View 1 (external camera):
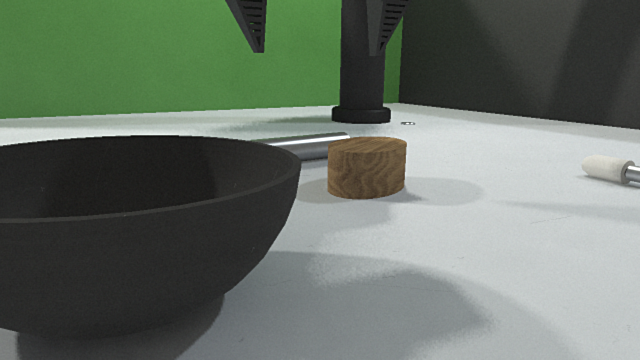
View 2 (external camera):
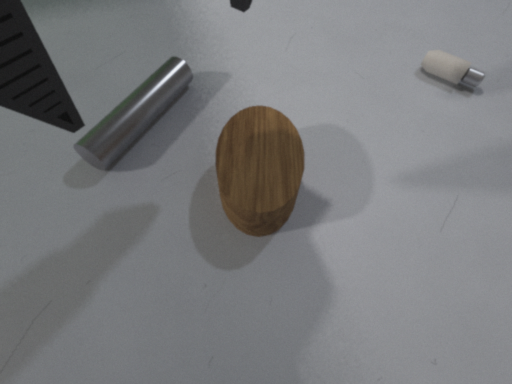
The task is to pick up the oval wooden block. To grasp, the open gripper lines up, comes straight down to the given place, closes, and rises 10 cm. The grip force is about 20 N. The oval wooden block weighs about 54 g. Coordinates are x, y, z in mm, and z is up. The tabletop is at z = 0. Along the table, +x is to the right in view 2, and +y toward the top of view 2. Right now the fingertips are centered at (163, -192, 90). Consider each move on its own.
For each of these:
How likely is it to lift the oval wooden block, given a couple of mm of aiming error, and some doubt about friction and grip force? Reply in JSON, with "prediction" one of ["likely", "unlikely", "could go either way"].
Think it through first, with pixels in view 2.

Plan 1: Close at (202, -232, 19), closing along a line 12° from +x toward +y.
Open fingertips: (177, 242) and (339, 211)
Their height above the table: 19 mm
Way in: clear.
The fingers overlap it by 11 mm from their tips.
They only catch its edge, so the first finger pushes it aside.
Answer: {"prediction": "unlikely"}

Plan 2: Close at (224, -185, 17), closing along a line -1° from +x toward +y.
Open fingertips: (225, 157) and (367, 161)
Their height above the table: 17 mm
Way in: a finger hits the oval wooden block at (218, 137).
Answer: {"prediction": "unlikely"}

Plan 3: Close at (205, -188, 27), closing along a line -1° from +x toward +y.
Open fingertips: (191, 148) and (341, 153)
Their height above the table: 27 mm
Way in: clear.
The fingers overlap it by 3 mm from their tips.
Width at the pads: 49 mm
Once gripped, the pads press on it head-on.
Weight: about 54 g
Center of mass: (259, 168), 4 mm horizontally from the middle of where it's gripped
The pads can hold that.
Answer: {"prediction": "likely"}
